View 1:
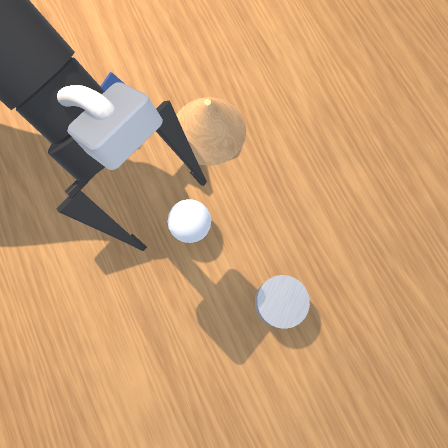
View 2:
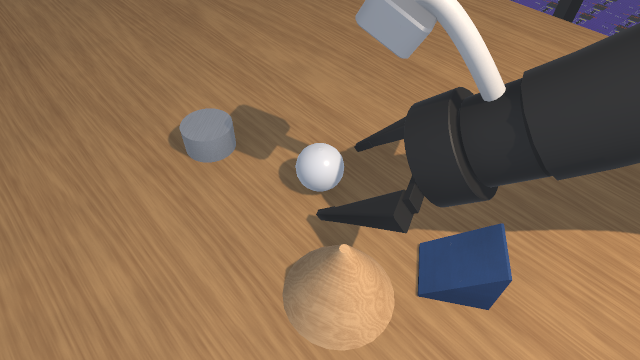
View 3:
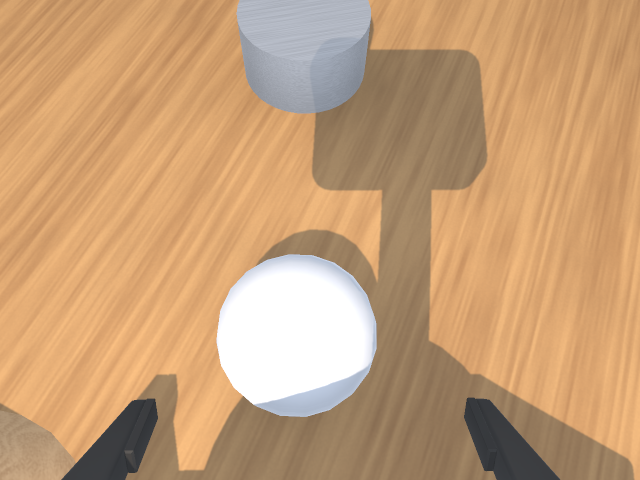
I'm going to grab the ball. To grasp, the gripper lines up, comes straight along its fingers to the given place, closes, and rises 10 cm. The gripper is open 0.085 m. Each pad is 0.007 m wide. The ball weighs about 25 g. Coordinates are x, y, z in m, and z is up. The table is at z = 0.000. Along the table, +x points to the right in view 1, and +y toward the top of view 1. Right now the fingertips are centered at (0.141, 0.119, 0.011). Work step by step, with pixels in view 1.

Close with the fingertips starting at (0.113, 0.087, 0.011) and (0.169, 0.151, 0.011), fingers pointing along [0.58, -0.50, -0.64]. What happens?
Open fingertips: (146, 246) and (202, 185)
Their height above the table: 0.011 m
Way in: clear.
The fingers overlap it by 0.007 m from their tips.
They only catch its edge, so the first finger pushes it aside.
Answer: A finger catches its edge, and pushes it aside.
